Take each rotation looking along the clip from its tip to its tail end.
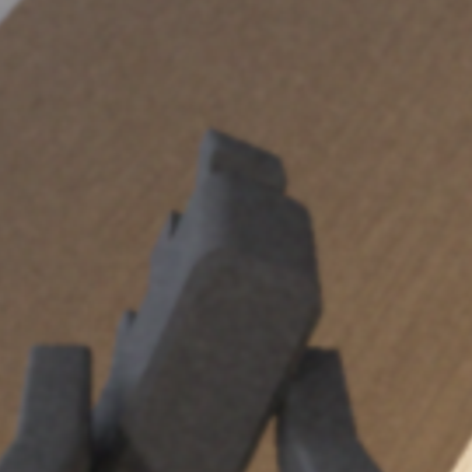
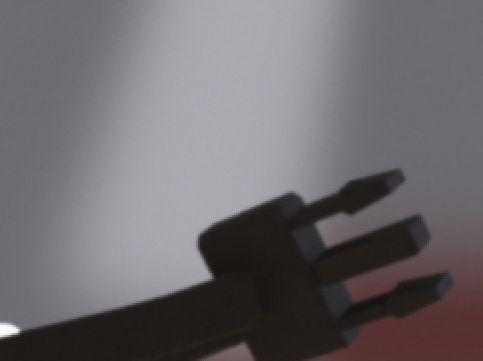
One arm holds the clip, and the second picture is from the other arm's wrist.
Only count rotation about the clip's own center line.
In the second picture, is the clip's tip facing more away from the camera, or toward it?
Toward
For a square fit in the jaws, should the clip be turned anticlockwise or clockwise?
Clockwise
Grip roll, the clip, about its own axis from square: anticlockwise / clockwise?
Anticlockwise
